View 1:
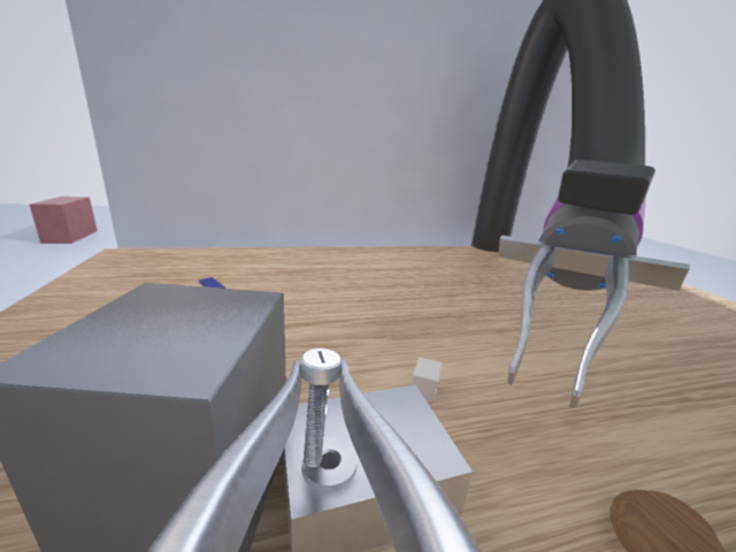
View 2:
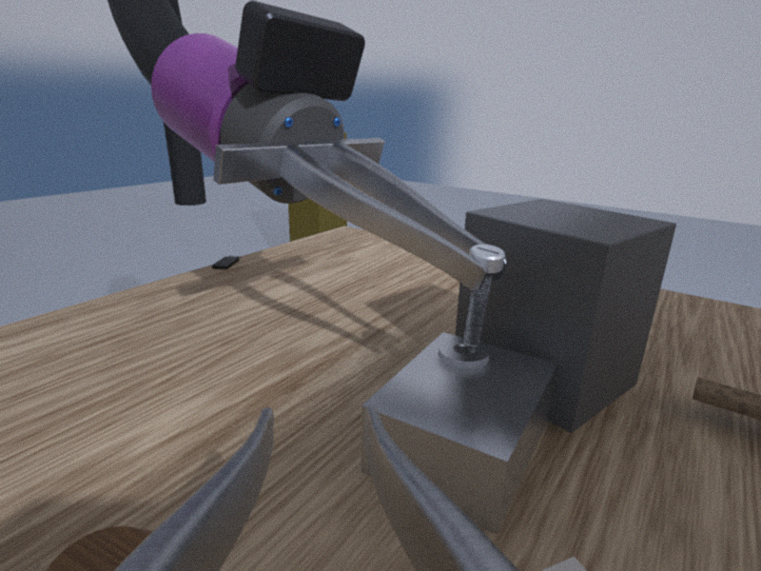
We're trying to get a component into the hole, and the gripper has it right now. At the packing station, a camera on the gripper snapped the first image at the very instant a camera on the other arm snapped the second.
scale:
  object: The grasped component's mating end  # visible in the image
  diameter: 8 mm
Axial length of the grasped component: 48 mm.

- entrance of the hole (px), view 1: (329, 459)
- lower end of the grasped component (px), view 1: (312, 460)
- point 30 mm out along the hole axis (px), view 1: (331, 403)
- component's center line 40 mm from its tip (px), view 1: (319, 375)
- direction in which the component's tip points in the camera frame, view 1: [-0.11, 0.96, 0.24]
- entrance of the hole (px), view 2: (463, 349)
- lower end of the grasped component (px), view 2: (471, 342)
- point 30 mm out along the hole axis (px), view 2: (469, 289)
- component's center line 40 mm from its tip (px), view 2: (484, 267)
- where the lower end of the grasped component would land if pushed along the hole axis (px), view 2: (471, 343)
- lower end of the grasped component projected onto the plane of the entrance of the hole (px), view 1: (312, 461)
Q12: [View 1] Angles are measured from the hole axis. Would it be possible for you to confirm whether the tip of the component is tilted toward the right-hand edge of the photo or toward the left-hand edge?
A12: It is tilted toward the left-hand edge.
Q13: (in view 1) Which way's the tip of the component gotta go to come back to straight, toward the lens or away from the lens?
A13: Away
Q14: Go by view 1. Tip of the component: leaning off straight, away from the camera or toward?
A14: Toward
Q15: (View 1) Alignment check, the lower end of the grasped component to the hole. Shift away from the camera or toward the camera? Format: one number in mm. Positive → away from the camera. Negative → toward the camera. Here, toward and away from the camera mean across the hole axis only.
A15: 0.6
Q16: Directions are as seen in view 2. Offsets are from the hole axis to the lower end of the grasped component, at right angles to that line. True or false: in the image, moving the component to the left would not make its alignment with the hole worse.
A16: True
